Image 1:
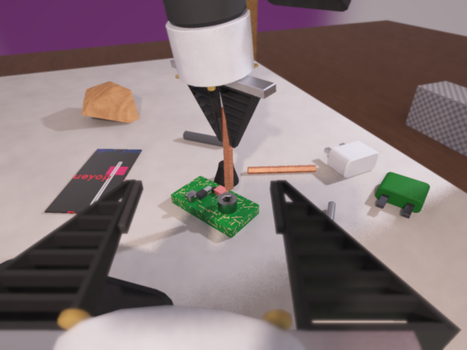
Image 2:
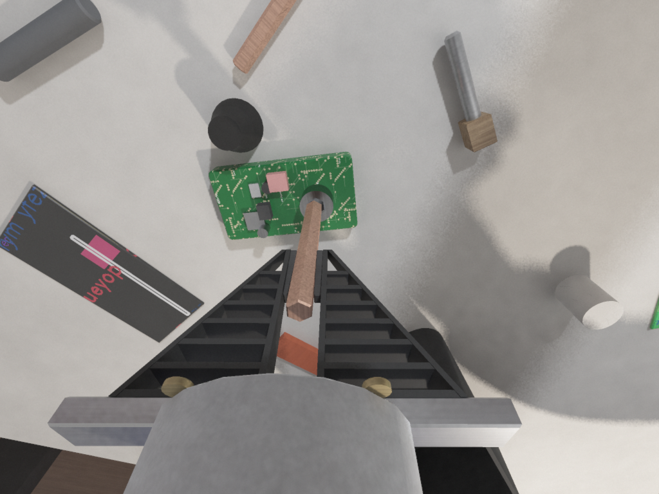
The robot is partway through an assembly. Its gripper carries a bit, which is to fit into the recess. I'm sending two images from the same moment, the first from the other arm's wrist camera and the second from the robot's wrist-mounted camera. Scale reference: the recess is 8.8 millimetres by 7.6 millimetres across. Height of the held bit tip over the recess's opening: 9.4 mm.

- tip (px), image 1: [229, 188]
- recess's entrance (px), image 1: [227, 198]
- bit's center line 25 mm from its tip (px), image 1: [228, 164]
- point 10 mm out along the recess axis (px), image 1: [226, 189]
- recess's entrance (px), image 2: [316, 206]
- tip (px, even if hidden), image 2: [314, 207]
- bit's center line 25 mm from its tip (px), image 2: [310, 230]
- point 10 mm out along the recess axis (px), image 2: [315, 214]
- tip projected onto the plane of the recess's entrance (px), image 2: [315, 200]
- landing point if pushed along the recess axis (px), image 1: [229, 196]
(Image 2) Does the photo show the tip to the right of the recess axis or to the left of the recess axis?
left
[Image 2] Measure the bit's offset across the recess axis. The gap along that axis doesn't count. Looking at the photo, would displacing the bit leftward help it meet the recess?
No
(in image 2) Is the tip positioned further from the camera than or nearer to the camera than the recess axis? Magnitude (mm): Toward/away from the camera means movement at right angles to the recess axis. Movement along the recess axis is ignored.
3 mm nearer
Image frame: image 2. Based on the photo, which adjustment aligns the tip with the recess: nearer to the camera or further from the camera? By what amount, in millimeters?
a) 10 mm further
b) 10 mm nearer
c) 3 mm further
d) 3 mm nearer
c
